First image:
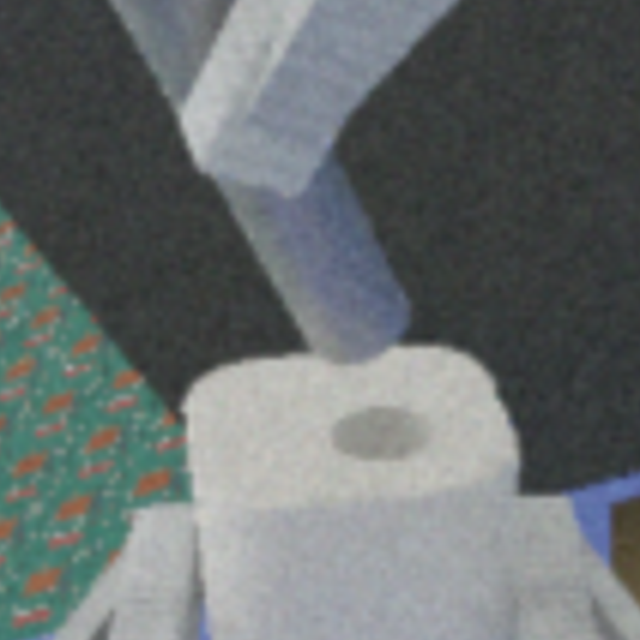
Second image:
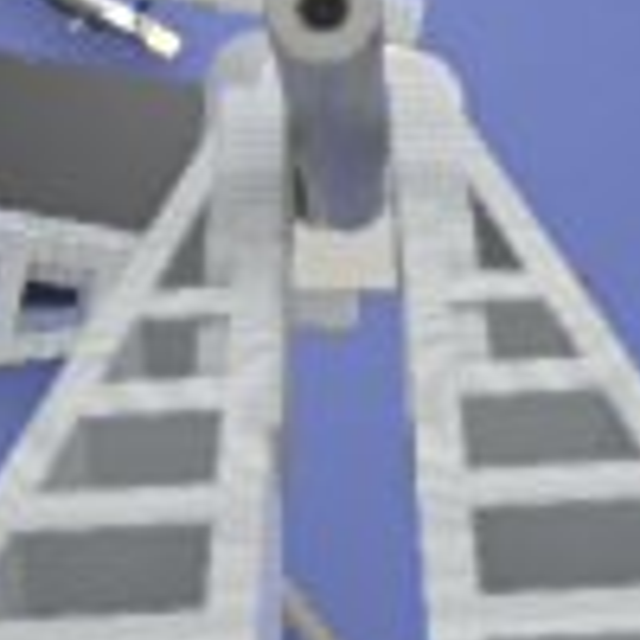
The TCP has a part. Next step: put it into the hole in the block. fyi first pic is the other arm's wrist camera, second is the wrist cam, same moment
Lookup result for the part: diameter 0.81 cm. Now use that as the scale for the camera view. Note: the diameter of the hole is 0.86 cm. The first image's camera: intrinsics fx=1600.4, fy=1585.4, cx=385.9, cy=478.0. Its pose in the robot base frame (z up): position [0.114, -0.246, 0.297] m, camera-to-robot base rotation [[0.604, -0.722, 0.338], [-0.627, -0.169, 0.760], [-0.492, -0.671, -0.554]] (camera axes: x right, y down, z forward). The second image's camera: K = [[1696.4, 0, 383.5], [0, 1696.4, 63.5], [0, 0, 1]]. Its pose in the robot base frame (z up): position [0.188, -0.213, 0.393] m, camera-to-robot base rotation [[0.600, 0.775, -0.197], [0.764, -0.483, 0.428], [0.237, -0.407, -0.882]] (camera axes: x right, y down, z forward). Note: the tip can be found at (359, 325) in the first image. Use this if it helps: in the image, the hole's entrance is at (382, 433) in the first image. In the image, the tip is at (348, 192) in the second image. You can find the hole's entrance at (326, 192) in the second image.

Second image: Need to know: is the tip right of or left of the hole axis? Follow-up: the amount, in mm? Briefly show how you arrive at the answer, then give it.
Tip at (348, 192), hole at (326, 192)
Gap along the axis ≈ 10.2 mm
Pushed straight in, it lands at (325, 178)
Its miss has a component of 0.7 px left
Scale that way ≈ 9.21 px/mm
Offset = 0.7 / 9.21 = 0.1 mm
Answer: 0.1 mm left
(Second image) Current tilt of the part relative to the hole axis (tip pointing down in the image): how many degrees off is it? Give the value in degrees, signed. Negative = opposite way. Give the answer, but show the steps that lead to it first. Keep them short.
Tip at (348, 192)
50 mm back along its center line: (327, 42)
If it were straight, that would be at (513, 300)
The difference has a component of 255.0 px up in the image
At about 13.8 px/mm, that's 255.0 / 13.8 = 18.5 mm
Its tail end leans asin(18.5 / 50) = 22° that way, so its tip points down in the image
Answer: +22
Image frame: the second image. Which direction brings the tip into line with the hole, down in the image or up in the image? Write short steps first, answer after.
Tip at (348, 192), hole at (326, 192)
Gap along the axis ≈ 10.2 mm
Pushed straight in, it lands at (325, 178)
Its miss has a component of 14.9 px up in the image
Scale that way ≈ 9.35 px/mm
Offset = 14.9 / 9.35 = 1.6 mm
Answer: Down
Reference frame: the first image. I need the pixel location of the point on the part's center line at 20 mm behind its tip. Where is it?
(260, 137)
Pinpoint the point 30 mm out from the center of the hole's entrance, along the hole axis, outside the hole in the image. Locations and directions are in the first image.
(371, 73)
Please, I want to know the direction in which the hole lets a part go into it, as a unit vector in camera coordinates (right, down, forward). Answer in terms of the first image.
[0.03, 0.84, 0.54]
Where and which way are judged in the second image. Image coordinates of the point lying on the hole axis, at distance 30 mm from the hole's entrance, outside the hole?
(401, 245)
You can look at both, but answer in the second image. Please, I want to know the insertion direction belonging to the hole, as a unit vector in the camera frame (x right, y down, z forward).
[-0.26, -0.08, 0.96]
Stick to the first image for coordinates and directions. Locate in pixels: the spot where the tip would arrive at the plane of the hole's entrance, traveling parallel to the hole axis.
(363, 436)
